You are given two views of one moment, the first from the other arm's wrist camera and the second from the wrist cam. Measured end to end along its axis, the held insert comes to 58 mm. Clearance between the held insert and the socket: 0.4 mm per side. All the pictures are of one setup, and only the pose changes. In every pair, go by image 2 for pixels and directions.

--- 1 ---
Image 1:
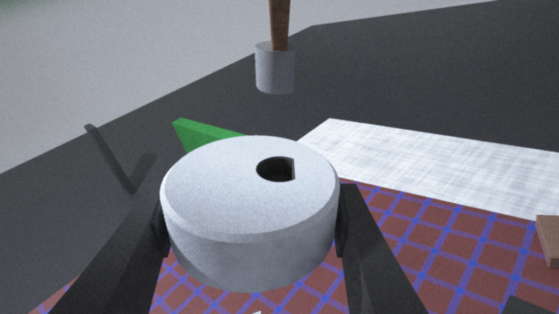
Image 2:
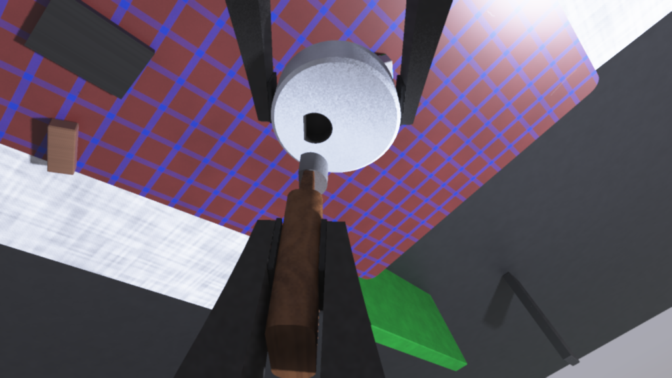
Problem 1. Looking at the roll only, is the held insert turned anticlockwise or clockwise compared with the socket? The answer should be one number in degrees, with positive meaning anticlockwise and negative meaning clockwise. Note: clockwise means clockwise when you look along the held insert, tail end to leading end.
0
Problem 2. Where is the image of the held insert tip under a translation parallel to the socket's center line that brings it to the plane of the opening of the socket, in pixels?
[314, 128]

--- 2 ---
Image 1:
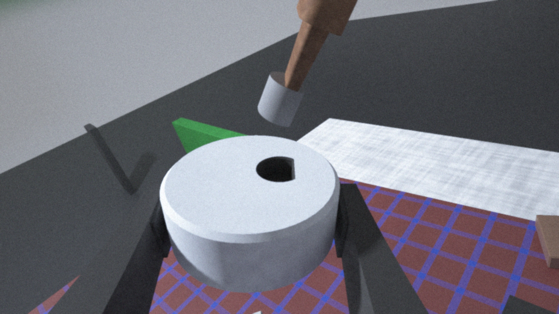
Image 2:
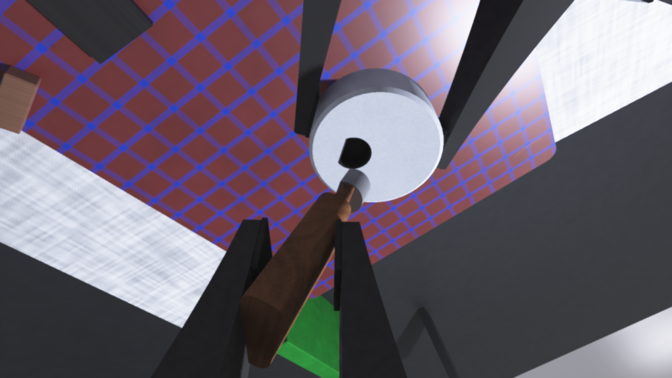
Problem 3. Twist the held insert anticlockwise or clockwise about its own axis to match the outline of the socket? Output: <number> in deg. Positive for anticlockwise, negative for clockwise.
0
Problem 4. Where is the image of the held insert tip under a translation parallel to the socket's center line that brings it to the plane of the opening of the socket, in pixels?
[352, 158]
